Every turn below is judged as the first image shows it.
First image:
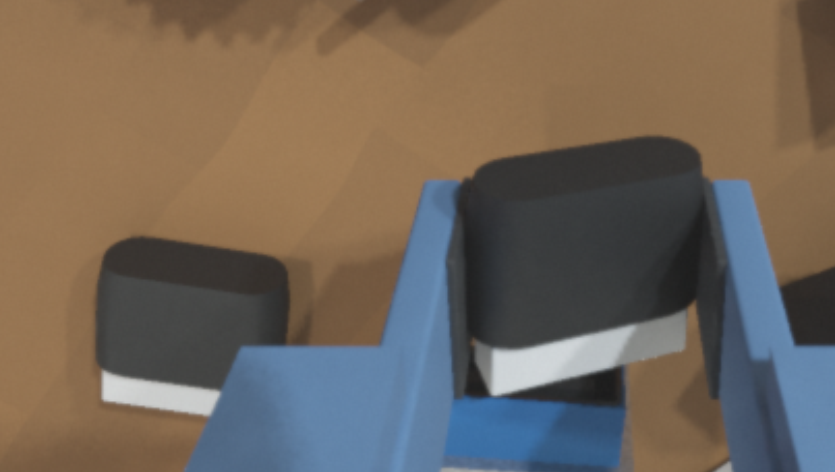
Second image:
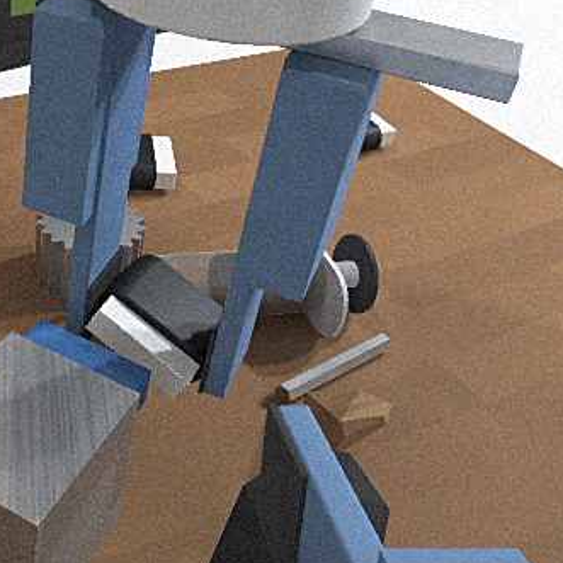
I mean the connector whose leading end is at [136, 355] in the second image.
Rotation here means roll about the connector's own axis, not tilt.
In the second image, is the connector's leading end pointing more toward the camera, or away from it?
toward

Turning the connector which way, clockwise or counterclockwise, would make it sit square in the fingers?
clockwise

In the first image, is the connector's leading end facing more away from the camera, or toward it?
away

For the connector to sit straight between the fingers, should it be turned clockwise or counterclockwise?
clockwise
